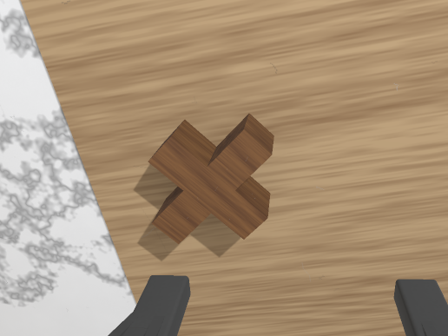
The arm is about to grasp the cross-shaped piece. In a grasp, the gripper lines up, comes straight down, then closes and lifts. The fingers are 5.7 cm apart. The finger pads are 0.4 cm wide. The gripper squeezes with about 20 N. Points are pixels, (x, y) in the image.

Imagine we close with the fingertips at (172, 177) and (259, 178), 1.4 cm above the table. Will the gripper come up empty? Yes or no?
No
